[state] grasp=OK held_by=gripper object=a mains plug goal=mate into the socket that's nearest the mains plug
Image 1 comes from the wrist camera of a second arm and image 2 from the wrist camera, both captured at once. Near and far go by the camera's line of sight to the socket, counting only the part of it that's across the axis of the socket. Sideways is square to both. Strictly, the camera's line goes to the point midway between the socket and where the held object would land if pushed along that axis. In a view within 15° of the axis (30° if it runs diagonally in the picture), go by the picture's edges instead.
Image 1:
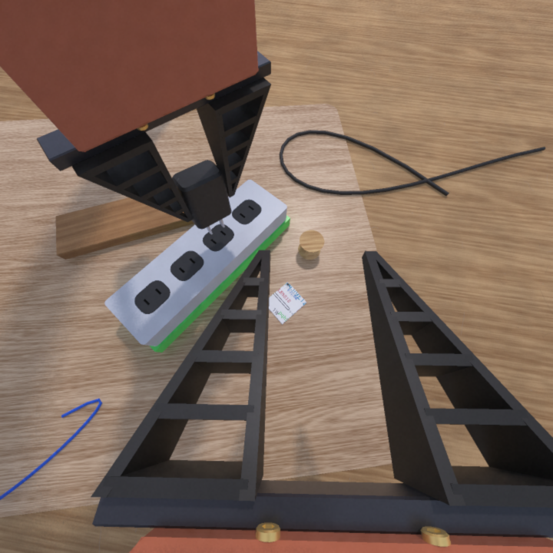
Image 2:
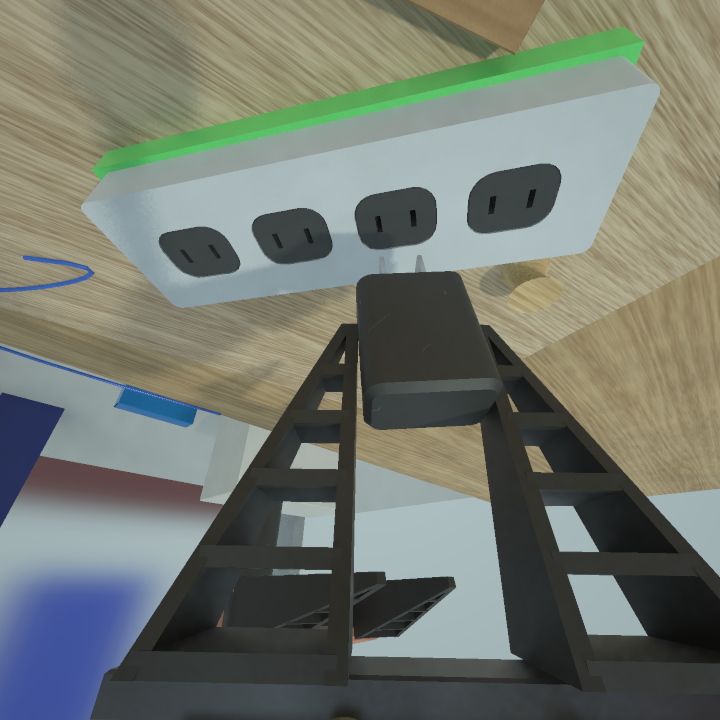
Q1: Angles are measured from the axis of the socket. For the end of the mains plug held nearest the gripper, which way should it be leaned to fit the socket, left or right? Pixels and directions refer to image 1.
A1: left
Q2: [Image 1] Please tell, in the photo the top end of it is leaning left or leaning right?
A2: right
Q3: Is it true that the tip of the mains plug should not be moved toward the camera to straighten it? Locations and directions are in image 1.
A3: Yes
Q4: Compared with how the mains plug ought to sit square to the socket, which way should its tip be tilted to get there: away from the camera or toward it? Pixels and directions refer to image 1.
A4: Away from the camera
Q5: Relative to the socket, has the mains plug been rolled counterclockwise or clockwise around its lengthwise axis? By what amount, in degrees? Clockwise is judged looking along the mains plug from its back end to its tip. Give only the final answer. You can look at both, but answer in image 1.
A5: Clockwise, 11.2 degrees
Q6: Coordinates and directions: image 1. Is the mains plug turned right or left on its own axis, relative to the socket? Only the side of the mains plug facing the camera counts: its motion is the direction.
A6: Left
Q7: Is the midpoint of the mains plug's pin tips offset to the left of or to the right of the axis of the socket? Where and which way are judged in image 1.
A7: Right
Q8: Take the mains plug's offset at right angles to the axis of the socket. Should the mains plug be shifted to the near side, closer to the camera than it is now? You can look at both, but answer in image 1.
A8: No
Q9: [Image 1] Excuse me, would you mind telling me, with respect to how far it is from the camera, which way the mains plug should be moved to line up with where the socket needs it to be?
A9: Farther from the camera
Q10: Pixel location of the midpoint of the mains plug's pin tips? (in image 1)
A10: (216, 228)
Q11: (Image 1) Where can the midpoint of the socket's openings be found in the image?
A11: (218, 237)
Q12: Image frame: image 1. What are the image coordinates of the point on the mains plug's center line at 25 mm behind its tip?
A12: (209, 208)
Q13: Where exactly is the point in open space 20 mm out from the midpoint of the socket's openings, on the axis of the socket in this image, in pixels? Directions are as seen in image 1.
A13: (213, 225)
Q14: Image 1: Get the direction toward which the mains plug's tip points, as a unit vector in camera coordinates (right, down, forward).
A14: [-0.01, 0.47, 0.88]
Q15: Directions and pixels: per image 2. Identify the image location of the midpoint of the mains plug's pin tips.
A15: (399, 263)
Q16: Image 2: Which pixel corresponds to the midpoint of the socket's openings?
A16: (395, 221)
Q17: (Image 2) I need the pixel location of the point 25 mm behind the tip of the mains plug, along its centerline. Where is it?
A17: (410, 313)
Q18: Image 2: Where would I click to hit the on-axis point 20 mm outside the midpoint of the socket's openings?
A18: (398, 258)
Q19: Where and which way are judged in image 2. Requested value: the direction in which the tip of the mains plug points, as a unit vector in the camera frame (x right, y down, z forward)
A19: [-0.05, -0.78, 0.63]
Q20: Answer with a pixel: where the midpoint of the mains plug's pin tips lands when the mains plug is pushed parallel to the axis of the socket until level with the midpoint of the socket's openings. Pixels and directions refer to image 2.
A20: (397, 229)
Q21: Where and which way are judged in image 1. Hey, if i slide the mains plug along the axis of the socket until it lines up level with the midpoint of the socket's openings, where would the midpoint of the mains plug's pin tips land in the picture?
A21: (220, 239)
